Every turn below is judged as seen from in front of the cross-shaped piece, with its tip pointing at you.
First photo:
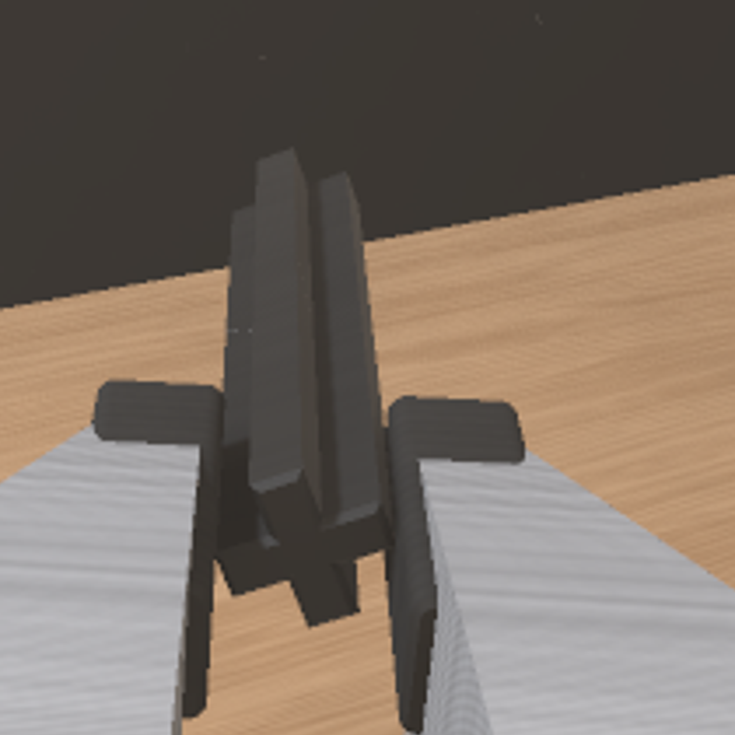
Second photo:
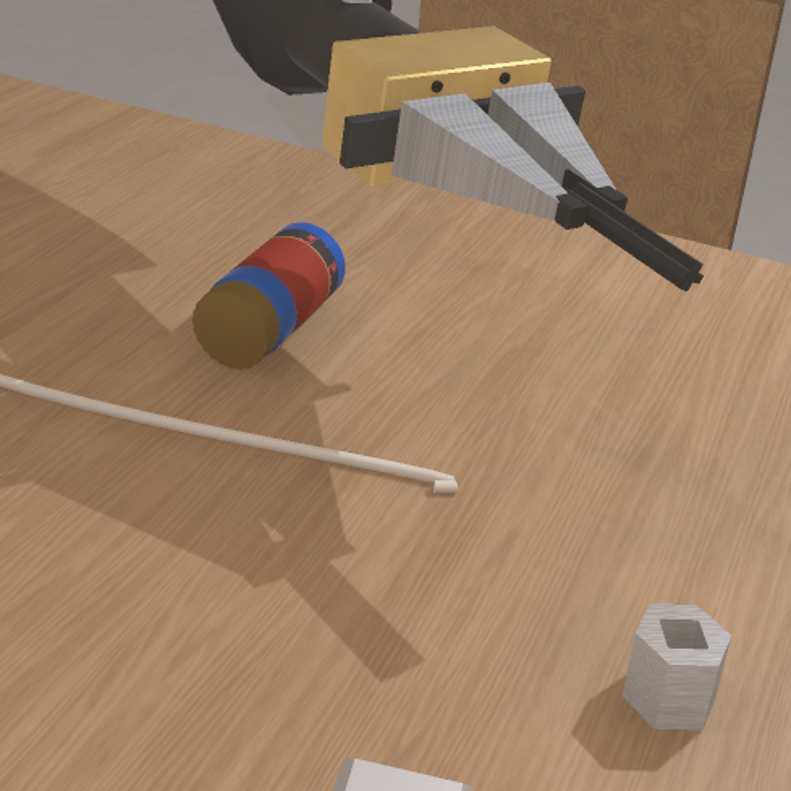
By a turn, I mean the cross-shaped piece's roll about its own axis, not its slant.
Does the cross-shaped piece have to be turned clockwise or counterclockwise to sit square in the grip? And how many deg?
24° counterclockwise

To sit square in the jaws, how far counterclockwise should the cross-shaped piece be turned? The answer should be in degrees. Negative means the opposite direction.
24

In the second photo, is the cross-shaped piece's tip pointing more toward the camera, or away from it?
toward
